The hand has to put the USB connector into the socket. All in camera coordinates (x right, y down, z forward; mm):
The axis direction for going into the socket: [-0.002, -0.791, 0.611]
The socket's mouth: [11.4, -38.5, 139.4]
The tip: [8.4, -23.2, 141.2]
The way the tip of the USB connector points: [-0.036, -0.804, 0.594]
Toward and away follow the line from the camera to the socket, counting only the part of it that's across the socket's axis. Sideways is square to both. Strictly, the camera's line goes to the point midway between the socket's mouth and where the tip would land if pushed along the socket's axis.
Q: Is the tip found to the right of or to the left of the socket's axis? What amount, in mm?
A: left, 4.2 mm

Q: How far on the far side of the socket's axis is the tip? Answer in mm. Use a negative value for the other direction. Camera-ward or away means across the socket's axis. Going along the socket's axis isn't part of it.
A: 10.4

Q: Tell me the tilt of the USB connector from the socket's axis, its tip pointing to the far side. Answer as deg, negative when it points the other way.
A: -1

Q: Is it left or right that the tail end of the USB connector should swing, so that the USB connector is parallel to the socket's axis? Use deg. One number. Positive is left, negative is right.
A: 2
